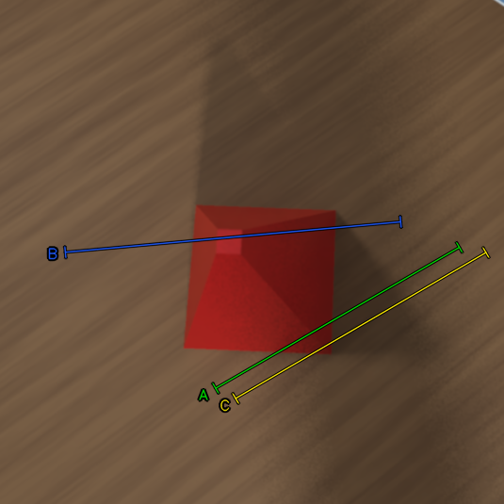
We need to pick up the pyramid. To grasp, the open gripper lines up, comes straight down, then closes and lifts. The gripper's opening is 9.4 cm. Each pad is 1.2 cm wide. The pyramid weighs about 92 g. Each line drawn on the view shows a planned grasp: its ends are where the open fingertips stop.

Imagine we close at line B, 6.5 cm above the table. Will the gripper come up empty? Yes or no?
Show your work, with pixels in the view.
Open fingertips: [65, 252] and [400, 221]
Way in: clear.
The fingers overlap it by 1.6 cm from their tips.
Width at the pads: 1.6 cm
Once gripped, the pads press on it about 20° from head-on.
Weight: about 92 g
Center of mass: [255, 270], 0.3 cm horizontally from the middle of where it's gripped
The pads can hold that.
Answer: No
